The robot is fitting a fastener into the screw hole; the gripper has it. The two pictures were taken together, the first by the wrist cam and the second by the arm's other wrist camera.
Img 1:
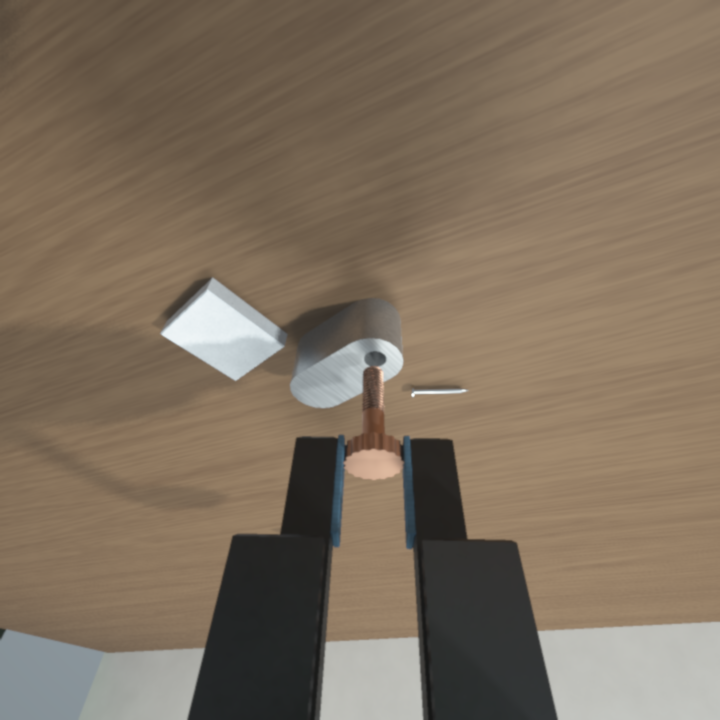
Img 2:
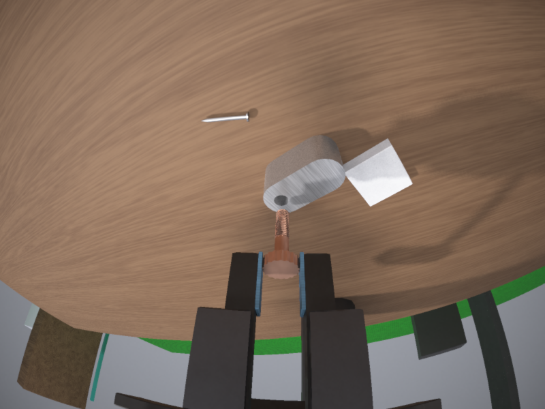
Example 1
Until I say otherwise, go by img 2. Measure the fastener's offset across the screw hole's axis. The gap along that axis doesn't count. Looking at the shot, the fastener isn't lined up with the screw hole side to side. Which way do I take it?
Left
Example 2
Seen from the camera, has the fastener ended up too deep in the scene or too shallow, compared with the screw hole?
Too deep
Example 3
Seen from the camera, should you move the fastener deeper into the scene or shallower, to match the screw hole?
Shallower
